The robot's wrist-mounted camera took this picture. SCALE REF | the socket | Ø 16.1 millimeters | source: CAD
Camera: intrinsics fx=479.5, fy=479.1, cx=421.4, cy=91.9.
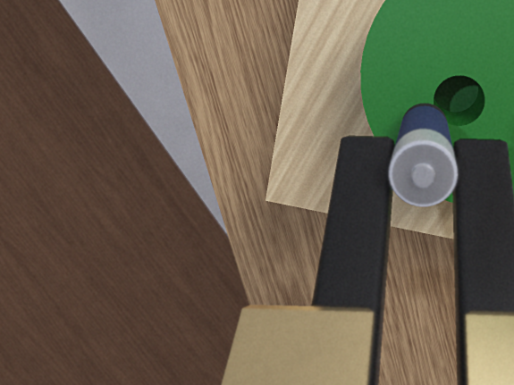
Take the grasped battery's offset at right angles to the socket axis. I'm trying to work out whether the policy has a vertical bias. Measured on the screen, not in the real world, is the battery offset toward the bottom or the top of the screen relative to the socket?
Bottom
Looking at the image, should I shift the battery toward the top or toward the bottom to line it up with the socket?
Shift it toward the top of the image.
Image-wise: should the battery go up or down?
Up
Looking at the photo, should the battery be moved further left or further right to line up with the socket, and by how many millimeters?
Further right, 11 mm
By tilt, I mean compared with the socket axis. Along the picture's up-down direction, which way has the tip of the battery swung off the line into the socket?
Downward
